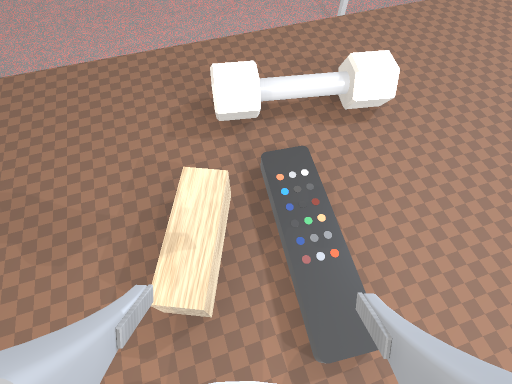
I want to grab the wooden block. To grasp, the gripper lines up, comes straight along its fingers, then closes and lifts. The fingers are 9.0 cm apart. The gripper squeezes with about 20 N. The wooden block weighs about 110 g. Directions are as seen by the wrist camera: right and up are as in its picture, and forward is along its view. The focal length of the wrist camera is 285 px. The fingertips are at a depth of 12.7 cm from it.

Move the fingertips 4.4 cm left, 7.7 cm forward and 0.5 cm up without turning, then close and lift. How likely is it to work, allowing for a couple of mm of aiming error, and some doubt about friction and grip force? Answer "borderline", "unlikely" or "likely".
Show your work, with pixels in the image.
Open fingertips: [130, 248] and [256, 252]
Their height above the table: 4.6 cm
Way in: clear.
Between the pads: nothing. They close 0.1 cm short of it.
Answer: unlikely
